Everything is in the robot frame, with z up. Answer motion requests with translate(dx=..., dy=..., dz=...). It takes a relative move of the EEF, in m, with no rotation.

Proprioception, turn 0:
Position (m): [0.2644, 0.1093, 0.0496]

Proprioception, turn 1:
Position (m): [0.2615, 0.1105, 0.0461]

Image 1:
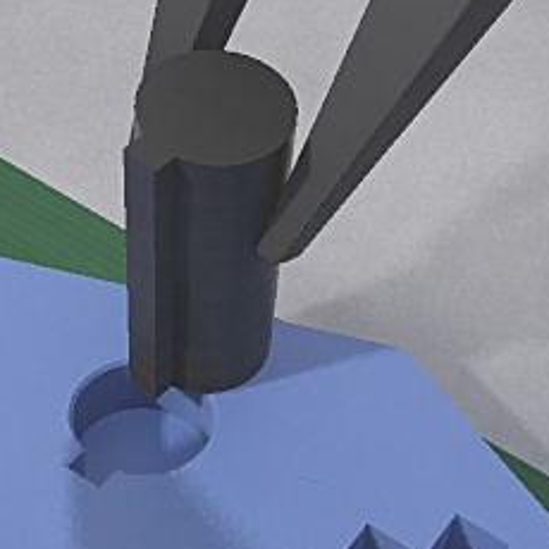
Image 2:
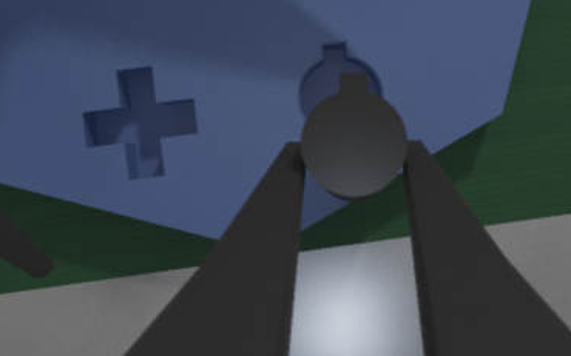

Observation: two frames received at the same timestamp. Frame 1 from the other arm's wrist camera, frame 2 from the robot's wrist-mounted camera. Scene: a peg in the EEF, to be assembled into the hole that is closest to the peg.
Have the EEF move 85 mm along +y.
translate(dx=0.0000, dy=0.0850, dz=0.0000)
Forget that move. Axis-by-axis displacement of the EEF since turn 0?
[-0.0029, 0.0012, -0.0035]
